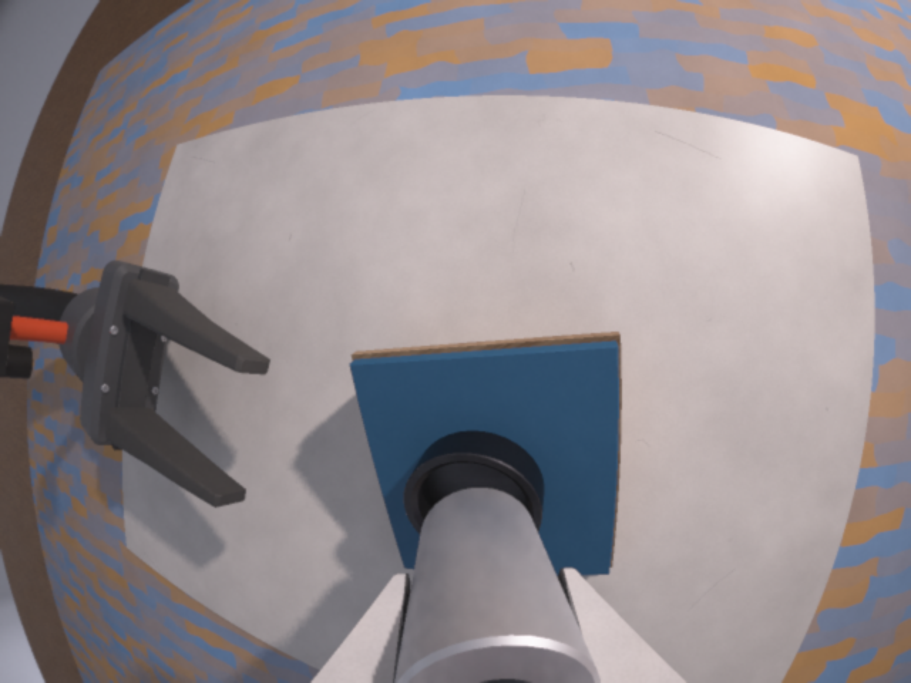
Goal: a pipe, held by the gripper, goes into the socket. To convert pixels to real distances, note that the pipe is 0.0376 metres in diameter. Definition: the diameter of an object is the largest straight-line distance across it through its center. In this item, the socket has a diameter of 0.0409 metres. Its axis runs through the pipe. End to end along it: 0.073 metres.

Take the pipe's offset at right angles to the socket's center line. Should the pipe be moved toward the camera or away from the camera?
away from the camera
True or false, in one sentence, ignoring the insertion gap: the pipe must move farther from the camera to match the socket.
True, it must move farther from the camera.
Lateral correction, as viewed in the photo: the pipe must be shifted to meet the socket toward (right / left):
Left
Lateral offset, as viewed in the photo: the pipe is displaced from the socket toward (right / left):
Right
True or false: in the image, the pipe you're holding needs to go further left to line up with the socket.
True
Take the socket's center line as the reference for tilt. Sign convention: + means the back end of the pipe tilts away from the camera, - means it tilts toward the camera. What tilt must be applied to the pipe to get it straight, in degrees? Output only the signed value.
+19.5
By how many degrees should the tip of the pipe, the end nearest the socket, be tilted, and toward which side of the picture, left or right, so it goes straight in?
9.3° to the right
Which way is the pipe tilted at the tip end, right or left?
Left
